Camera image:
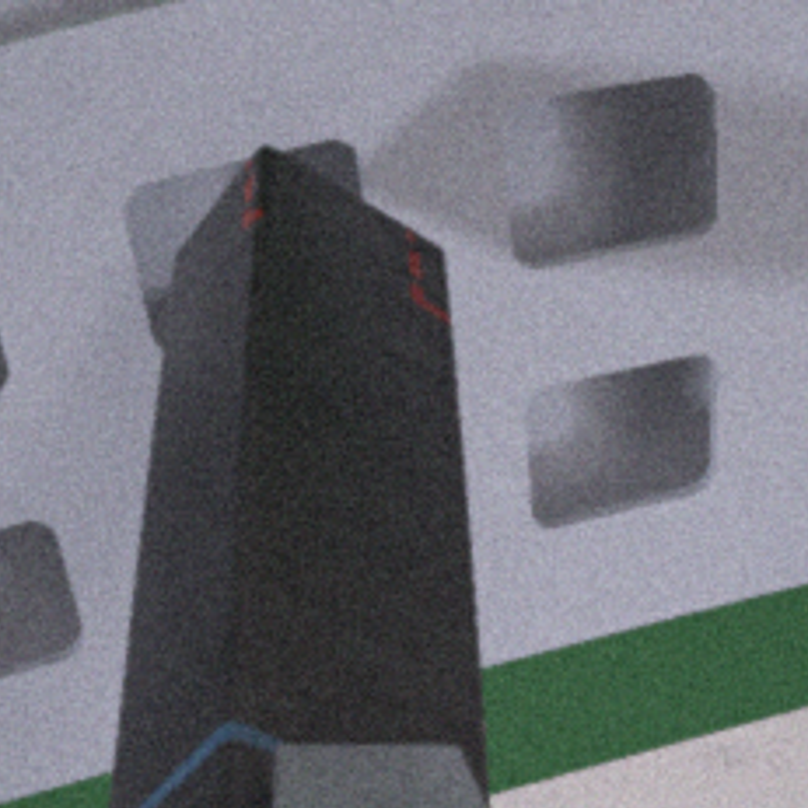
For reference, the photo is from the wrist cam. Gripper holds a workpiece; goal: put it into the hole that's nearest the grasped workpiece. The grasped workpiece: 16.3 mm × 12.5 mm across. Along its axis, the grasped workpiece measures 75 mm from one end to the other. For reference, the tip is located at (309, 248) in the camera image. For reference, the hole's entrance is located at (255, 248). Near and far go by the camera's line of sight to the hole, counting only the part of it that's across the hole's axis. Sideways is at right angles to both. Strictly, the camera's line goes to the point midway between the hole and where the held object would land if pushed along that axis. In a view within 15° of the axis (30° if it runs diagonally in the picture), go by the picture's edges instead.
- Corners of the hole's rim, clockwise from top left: (118, 190), (357, 133), (381, 304), (157, 360)
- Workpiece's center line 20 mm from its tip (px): (306, 412)
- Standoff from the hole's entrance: 13.8 mm
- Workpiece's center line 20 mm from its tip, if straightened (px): (392, 368)
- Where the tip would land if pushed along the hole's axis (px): (263, 184)
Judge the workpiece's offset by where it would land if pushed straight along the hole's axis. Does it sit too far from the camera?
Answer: No.
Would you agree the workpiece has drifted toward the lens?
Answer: Yes
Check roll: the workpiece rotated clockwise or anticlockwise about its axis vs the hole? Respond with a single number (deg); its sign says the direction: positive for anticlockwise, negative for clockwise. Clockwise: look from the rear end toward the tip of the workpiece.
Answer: -42
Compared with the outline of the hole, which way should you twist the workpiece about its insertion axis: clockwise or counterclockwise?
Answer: Twist it counterclockwise.
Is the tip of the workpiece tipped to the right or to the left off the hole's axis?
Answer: Right
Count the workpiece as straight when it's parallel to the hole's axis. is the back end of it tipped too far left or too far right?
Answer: left
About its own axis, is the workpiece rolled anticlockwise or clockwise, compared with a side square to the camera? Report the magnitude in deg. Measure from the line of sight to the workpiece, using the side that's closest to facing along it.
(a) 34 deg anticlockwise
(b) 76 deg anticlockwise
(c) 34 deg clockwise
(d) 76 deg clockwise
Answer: c
